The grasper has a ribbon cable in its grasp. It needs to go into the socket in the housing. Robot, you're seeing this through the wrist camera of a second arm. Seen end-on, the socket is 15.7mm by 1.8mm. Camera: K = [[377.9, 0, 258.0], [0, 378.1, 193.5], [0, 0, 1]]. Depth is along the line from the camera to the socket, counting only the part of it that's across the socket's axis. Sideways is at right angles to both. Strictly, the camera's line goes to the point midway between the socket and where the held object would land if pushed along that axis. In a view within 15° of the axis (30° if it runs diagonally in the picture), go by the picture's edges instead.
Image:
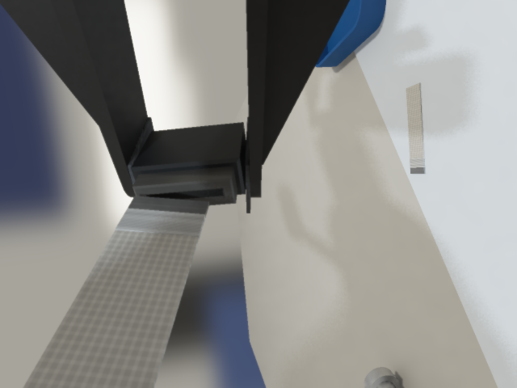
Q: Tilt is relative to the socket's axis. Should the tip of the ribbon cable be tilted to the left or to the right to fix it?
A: The tip should be tilted to the left.
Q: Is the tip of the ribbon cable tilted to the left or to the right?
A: The tip is tilted to the right.
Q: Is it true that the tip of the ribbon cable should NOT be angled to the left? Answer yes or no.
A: no
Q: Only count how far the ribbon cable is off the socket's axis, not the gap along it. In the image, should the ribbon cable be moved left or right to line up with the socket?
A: Right
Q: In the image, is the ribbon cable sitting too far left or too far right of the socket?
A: Left
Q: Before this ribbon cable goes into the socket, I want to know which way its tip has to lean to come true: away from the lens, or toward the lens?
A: Away from the lens
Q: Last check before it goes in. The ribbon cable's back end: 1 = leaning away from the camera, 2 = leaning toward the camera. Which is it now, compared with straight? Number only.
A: 1
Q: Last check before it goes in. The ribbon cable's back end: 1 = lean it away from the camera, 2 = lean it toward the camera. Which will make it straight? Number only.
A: 2
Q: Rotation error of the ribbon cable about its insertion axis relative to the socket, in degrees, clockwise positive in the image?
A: +9
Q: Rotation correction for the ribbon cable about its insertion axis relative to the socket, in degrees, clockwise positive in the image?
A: -9
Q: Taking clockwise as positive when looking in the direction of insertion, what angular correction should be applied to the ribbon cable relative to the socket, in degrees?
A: -9°
